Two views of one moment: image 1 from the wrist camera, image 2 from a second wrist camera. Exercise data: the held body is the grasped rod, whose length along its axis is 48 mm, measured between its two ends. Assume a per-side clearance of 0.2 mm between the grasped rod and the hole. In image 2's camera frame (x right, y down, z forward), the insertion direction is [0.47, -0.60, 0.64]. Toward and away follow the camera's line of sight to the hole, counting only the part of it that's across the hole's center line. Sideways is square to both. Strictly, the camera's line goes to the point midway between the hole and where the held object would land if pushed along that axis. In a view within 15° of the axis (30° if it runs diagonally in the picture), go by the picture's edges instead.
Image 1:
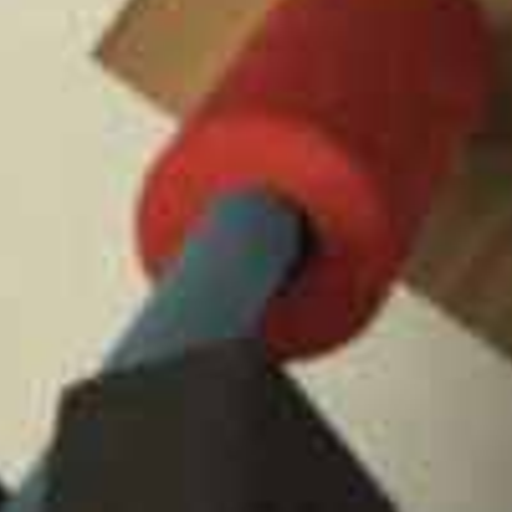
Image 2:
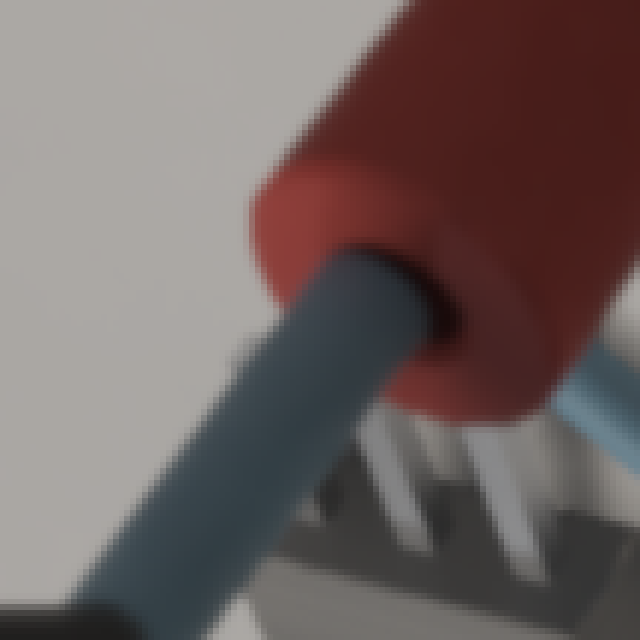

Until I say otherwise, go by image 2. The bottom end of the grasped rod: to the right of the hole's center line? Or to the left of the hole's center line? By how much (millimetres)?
left, 0.8 mm
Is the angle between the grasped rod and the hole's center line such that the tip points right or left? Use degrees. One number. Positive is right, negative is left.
0
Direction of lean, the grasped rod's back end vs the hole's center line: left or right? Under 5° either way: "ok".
ok
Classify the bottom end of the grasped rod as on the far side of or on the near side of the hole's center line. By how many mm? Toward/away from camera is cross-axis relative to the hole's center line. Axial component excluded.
far side, 0.4 mm
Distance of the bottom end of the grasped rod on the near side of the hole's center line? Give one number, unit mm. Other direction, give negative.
-0.4
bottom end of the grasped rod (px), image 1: (253, 228)
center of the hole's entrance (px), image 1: (262, 244)
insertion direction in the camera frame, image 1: [0.19, -0.26, 0.95]
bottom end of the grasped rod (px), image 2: (371, 299)
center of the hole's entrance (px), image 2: (396, 304)
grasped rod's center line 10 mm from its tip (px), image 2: (218, 508)
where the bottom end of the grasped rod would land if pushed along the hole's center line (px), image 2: (374, 296)
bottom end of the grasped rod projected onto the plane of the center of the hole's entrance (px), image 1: (254, 227)
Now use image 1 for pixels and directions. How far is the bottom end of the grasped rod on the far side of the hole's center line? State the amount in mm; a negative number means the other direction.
-0.6
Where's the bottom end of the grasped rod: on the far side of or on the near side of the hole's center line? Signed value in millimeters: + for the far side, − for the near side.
-0.6
